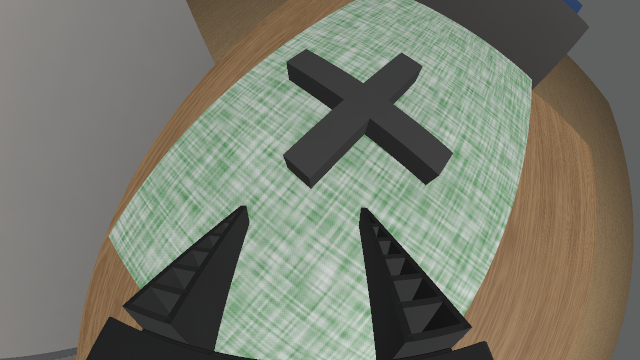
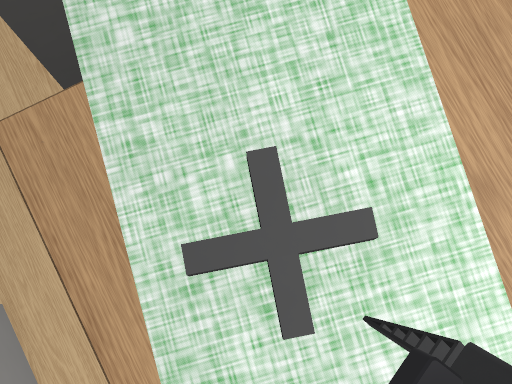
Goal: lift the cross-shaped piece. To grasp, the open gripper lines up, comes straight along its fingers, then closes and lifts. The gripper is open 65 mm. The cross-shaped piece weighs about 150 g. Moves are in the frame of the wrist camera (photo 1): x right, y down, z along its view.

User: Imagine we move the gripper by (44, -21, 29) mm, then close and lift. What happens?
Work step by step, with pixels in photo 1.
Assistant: Open fingertips: (323, 179) and (412, 180)
Their height above the table: 12 mm
Way in: a finger hits the cross-shaped piece at (318, 172).
Answer: A finger hits the cross-shaped piece on the way in.

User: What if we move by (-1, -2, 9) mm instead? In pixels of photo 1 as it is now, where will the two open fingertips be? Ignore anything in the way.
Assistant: (250, 208) and (355, 210)

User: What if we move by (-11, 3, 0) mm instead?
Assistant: (231, 218) and (340, 221)

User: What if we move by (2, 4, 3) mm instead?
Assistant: (253, 220) and (362, 222)
